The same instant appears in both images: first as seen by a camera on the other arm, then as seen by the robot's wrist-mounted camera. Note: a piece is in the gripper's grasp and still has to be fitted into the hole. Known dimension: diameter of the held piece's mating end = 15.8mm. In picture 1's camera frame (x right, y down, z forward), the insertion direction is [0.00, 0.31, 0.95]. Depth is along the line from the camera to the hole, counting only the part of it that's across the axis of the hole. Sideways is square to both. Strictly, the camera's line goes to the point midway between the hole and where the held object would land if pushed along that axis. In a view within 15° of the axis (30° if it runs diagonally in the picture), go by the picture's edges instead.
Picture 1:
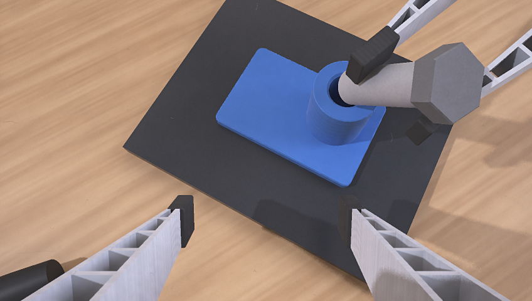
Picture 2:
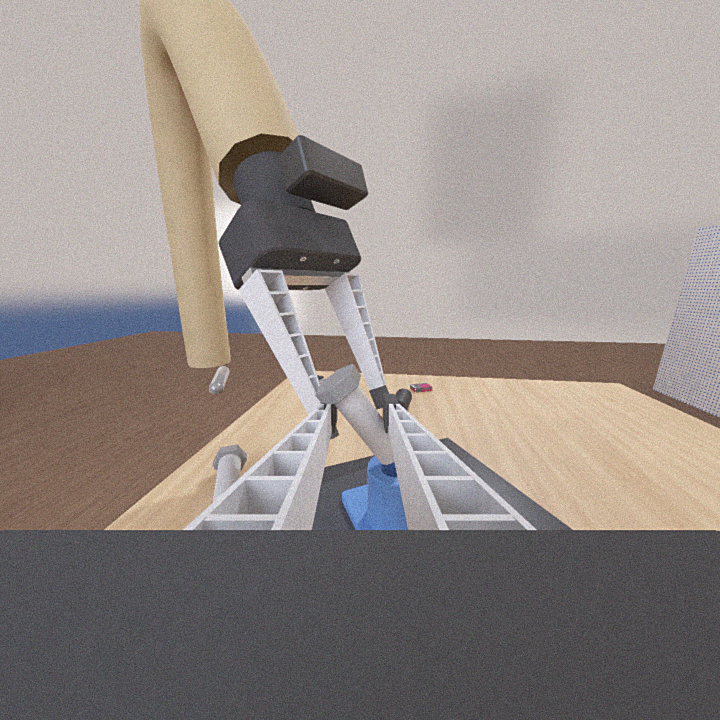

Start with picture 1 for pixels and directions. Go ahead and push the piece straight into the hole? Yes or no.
No. Swing the piece's upper end 32 degrees left and 15 degrees to the far side, pivoting on its leading end. Move the piece 1 mm left and 1 mm to the far side. Then push it straight in.
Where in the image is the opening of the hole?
[346, 90]
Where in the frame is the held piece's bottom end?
[350, 86]
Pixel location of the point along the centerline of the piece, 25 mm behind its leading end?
[389, 85]
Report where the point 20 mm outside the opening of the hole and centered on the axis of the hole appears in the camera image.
[356, 67]
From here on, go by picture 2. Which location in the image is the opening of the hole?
[395, 466]
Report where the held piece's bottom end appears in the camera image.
[393, 455]
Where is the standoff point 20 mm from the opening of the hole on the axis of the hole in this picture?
[396, 434]
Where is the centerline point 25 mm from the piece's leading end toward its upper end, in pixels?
[367, 422]
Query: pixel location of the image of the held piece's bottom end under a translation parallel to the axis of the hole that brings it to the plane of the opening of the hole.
[392, 465]
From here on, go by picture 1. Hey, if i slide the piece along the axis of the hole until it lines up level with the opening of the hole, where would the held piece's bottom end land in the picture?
[347, 93]
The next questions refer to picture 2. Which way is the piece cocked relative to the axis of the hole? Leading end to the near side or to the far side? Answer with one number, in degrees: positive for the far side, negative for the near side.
8
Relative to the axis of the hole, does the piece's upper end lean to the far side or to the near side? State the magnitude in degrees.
near side, 8 degrees
